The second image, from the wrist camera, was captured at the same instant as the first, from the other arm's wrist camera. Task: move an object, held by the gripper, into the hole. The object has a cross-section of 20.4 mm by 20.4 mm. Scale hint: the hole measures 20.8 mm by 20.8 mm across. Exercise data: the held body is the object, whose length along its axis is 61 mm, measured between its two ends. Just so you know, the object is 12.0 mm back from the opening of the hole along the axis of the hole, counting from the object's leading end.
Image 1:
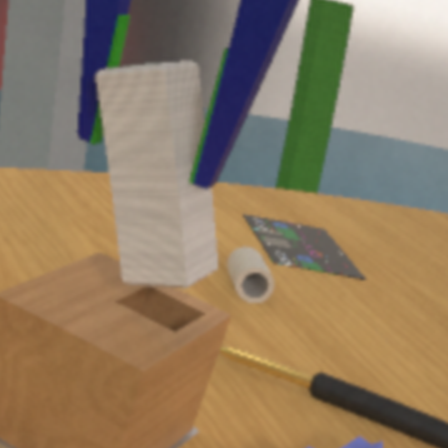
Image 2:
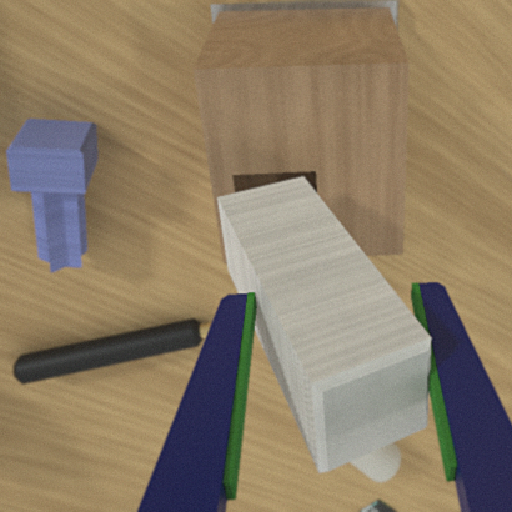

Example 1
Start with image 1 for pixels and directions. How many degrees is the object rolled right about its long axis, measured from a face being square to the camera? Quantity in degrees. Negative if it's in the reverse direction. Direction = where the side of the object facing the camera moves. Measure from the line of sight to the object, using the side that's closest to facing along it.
-29
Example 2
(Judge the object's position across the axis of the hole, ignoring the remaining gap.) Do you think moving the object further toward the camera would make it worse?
Yes
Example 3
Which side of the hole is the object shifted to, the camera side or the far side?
The camera side, 5.0 mm.
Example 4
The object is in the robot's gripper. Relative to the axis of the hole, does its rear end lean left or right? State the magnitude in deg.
21° left
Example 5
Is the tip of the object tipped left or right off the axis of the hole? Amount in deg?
21° right
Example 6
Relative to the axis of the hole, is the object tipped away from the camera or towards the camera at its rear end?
Away
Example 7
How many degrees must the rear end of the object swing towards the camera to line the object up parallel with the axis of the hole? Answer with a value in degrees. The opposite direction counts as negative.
6
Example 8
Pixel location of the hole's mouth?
(161, 307)
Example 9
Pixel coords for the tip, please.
(171, 278)
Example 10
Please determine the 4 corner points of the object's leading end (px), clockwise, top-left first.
(128, 284), (158, 268), (213, 272), (185, 289)
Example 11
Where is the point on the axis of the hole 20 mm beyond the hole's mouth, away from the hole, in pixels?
(178, 247)
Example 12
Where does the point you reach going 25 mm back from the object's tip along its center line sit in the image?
(162, 192)
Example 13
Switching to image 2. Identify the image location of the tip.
(264, 221)
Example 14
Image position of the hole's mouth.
(277, 207)
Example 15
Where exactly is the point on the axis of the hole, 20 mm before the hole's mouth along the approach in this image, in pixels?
(273, 256)
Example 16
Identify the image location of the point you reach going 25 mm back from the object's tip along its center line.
(300, 281)
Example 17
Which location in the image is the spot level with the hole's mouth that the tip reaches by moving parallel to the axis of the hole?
(267, 193)
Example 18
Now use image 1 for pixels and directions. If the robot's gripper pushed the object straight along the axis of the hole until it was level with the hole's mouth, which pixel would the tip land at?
(160, 314)
